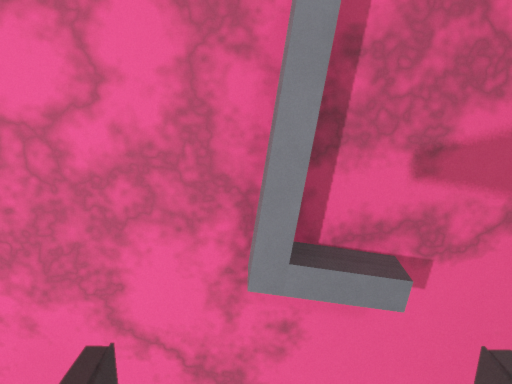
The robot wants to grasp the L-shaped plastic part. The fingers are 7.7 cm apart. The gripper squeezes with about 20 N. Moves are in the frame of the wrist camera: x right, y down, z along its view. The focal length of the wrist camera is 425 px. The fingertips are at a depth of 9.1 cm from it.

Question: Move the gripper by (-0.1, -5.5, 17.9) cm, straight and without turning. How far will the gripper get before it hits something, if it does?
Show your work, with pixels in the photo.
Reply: Path of the gripper's tip: (296, 372) to (268, 165)
Height above the table: 17.8 cm to -1.0 cm
After 17.9 cm, a finger hits the table at (333, 159).
Answer: About 17.9 cm

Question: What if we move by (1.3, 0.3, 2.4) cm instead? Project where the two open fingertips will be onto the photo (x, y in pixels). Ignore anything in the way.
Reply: (192, 345) and (475, 347)

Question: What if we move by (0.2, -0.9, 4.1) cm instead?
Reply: (166, 285) and (414, 287)
